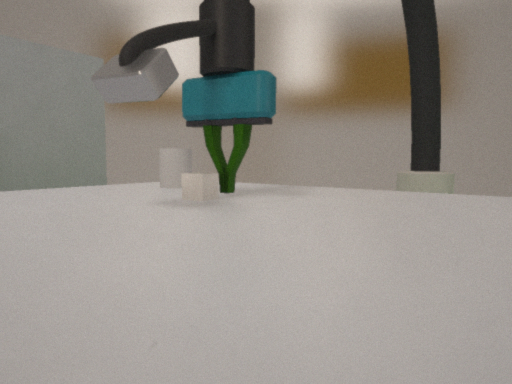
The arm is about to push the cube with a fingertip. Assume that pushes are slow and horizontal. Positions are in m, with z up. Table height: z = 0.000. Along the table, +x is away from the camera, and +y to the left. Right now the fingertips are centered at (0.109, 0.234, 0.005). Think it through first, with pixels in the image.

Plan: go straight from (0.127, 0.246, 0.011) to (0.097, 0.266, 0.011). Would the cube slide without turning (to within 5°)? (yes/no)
Center of mass: (200, 186)
Path: (217, 185) to (194, 187)
Looking along the push, its line passes 0.011 m right of the center of mass.
Pushing on the right turns it counterclockwise.
Answer: no
